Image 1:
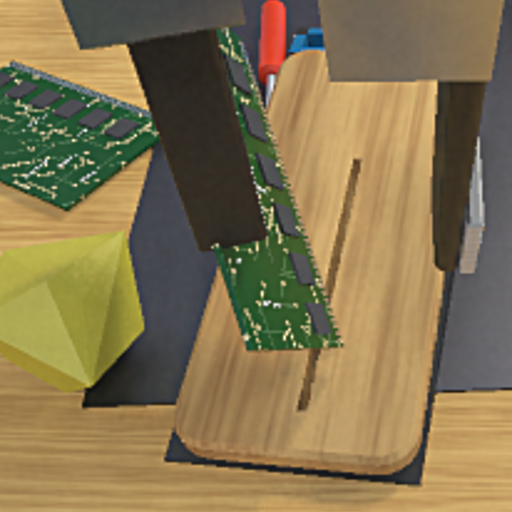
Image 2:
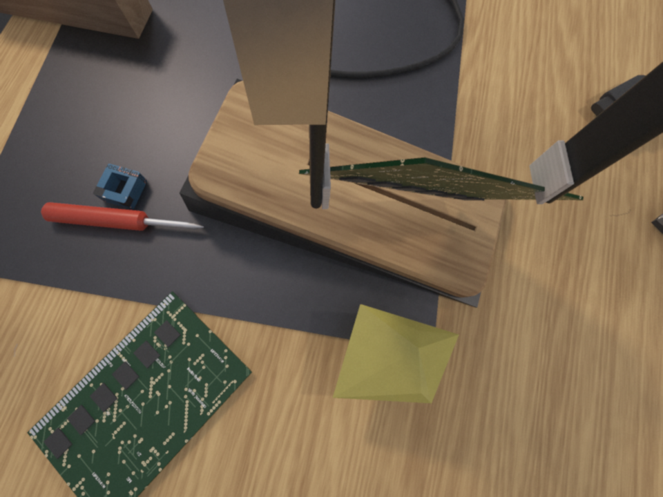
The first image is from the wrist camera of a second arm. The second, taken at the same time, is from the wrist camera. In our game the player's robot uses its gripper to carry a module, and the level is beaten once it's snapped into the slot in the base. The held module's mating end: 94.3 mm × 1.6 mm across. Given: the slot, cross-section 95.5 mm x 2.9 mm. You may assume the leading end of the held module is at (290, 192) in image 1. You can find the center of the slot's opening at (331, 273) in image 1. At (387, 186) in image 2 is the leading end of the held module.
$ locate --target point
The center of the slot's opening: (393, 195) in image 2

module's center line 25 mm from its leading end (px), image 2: (431, 185)
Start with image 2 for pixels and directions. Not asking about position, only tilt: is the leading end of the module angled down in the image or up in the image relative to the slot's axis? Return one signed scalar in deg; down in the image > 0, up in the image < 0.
-17
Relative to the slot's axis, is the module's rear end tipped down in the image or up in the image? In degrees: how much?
17° down
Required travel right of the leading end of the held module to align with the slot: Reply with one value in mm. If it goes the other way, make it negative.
11.1
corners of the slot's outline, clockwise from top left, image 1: (352, 161), (360, 161), (306, 407), (296, 406)
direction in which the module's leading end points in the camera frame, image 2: [-0.58, -0.11, 0.81]
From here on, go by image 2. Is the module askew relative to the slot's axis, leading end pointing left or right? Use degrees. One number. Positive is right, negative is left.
-28
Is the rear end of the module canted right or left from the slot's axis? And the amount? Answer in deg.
28° right
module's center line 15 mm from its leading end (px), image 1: (269, 183)
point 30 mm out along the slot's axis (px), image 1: (316, 209)
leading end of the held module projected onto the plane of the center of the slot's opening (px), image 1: (305, 249)
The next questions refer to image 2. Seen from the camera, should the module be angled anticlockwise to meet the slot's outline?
No
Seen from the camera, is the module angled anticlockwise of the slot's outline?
Yes
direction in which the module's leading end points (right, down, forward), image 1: [0.21, -0.03, 0.98]
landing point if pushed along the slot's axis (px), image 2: (372, 206)
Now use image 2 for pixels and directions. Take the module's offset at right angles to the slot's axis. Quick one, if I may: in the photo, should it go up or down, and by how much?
Up, 6.4 mm
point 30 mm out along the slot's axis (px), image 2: (413, 172)
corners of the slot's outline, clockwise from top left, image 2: (311, 160), (474, 225), (473, 230), (309, 165)
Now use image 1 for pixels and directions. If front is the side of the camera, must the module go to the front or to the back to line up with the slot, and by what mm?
To the front, 11.4 mm.
